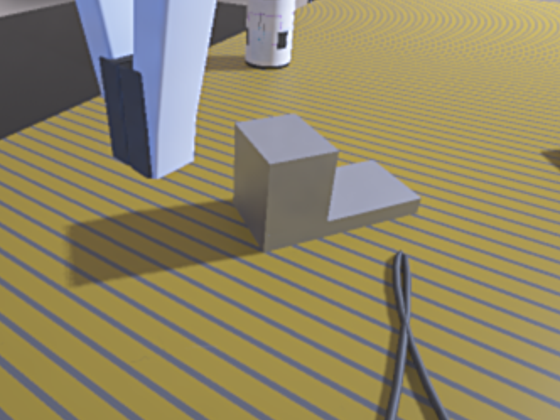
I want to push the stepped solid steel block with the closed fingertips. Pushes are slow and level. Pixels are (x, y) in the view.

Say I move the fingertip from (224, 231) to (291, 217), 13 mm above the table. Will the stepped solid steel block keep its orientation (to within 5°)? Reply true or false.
false
